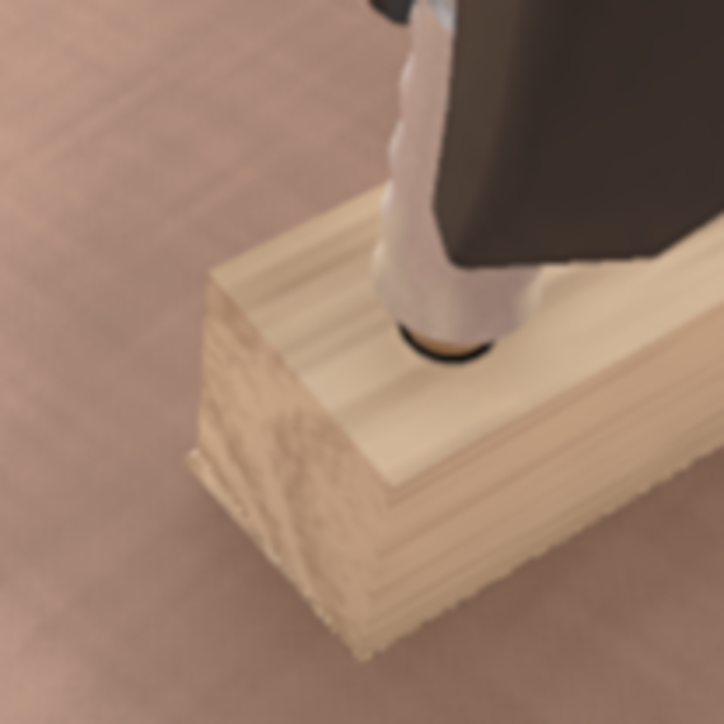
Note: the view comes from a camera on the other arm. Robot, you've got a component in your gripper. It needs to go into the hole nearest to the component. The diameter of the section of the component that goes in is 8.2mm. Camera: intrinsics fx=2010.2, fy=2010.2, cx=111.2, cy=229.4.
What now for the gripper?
It's lined up and straight, so push it straight in.
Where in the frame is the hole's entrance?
[447, 325]
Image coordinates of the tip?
[447, 319]
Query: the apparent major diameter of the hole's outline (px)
102 px
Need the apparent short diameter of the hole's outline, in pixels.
78 px
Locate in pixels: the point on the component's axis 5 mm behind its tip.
[454, 285]
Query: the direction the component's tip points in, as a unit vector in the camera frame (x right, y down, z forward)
[0.00, 0.65, 0.76]
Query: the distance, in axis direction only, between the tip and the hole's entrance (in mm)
0.2 mm
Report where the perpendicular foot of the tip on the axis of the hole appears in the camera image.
[448, 323]
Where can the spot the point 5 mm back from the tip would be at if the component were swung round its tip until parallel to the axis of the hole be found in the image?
[454, 285]
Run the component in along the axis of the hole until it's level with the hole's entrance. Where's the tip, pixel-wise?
[447, 320]
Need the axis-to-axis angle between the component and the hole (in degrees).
0°
